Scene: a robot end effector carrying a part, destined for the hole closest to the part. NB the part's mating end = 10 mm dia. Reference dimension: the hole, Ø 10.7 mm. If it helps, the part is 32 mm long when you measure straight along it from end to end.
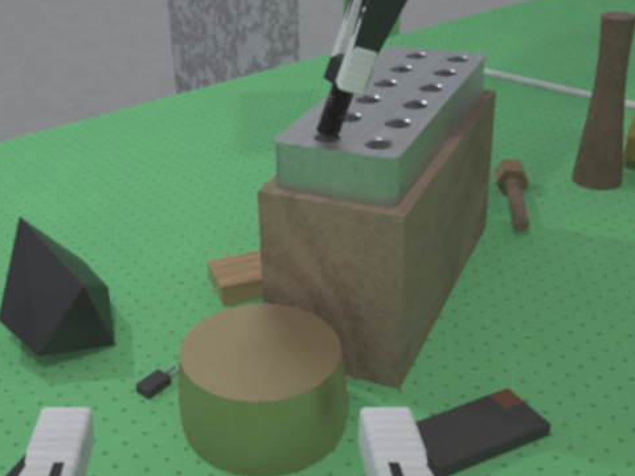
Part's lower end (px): (327, 133)
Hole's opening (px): (327, 136)
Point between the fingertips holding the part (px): (345, 77)
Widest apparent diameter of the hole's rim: 26 px
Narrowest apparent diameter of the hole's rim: 10 px
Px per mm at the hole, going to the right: 2.5
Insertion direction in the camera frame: [0.06, 0.91, 0.42]
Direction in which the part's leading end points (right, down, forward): [-0.26, 0.87, 0.41]
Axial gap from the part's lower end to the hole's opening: 1.6 mm
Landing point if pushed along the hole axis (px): (327, 137)
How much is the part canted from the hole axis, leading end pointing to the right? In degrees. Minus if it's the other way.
-19
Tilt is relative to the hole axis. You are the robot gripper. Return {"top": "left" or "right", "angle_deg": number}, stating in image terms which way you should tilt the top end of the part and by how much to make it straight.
{"top": "left", "angle_deg": 19}
